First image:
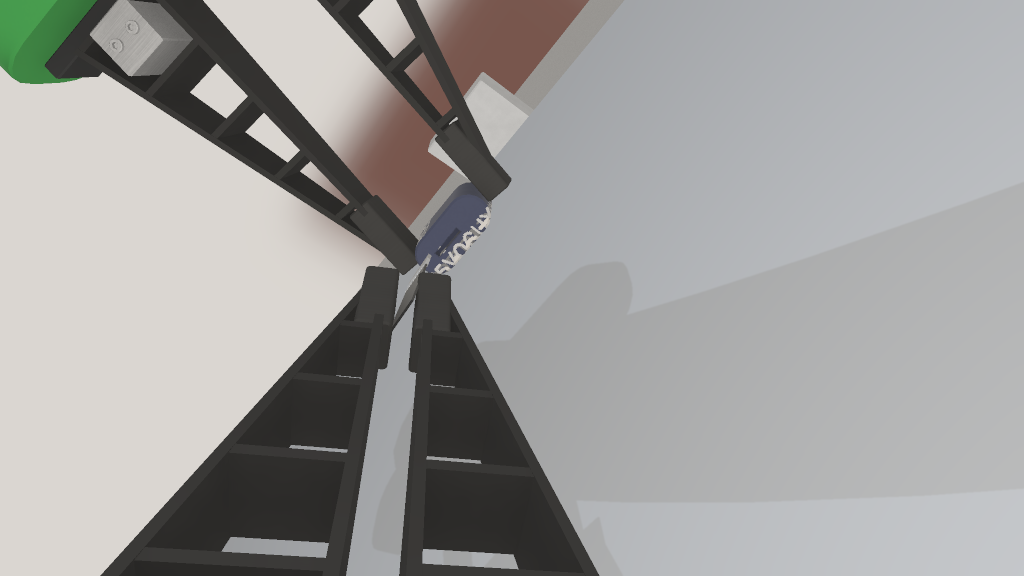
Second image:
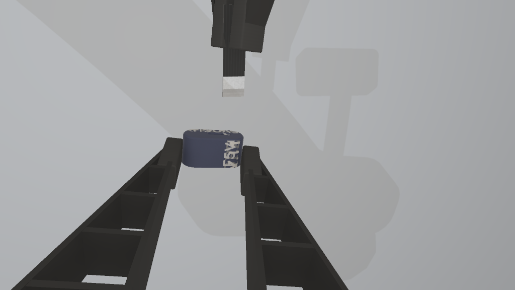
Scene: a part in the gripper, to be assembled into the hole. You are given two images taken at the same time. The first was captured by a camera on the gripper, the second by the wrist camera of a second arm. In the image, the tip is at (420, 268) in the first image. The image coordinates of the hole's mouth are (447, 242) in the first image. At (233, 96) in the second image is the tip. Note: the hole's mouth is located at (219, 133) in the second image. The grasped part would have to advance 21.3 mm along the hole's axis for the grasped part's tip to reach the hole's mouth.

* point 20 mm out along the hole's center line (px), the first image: (441, 265)
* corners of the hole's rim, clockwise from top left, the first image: (456, 228), (460, 231), (439, 257), (434, 253)
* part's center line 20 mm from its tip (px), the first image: (412, 289)
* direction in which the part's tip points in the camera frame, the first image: [-0.01, -0.31, 0.95]
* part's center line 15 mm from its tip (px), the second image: (234, 65)
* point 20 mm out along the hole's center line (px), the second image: (222, 96)
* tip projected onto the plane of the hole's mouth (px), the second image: (229, 137)
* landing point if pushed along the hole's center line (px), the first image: (428, 244)
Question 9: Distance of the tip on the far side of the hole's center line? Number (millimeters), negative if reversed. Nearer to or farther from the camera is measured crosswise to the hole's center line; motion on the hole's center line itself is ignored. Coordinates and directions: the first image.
2.4
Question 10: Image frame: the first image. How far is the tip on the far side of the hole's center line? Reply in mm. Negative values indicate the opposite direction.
2.4
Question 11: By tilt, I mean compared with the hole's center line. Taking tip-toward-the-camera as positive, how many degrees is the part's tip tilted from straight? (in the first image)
-6 degrees
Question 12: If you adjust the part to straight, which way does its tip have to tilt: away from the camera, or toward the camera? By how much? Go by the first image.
Toward the camera, 6 degrees
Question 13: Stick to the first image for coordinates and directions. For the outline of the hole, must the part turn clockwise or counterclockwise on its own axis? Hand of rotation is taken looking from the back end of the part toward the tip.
clockwise
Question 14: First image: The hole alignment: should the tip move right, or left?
right
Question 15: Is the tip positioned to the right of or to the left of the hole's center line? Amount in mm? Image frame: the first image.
left, 5.8 mm
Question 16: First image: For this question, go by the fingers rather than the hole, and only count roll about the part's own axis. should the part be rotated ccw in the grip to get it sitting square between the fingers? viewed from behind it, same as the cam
yes
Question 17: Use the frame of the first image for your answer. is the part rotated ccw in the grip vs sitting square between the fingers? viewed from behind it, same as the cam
no
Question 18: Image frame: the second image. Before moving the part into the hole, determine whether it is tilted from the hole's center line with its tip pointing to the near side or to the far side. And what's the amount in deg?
far side, 4°
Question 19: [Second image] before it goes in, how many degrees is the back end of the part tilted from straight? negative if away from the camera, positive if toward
+4°
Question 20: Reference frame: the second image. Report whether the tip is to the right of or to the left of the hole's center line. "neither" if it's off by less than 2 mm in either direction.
right
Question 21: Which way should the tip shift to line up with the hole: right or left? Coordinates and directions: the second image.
left
